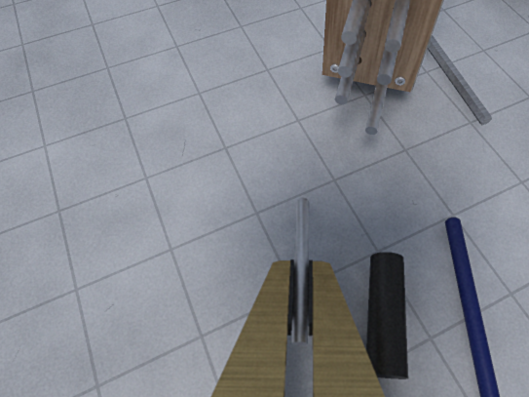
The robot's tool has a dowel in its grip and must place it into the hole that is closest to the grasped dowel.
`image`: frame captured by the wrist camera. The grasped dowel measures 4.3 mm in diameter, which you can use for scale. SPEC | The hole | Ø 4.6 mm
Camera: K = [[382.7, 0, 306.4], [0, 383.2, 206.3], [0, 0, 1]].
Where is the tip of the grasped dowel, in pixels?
(302, 198)

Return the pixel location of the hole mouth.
(356, 60)

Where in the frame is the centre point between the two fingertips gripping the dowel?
(301, 266)

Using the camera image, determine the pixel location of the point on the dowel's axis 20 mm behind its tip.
(301, 254)

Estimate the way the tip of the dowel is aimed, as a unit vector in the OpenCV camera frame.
[0.01, -0.85, 0.53]

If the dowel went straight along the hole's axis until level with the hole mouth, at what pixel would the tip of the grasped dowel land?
(343, 63)

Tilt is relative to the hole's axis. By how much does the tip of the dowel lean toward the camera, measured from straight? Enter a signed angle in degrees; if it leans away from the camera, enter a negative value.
-6.6°

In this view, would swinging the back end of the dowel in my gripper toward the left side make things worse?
No

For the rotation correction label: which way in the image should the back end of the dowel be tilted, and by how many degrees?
Left, 13.0°

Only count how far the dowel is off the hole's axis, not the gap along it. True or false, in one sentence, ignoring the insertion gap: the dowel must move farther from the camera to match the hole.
False, it must not move farther from the camera.
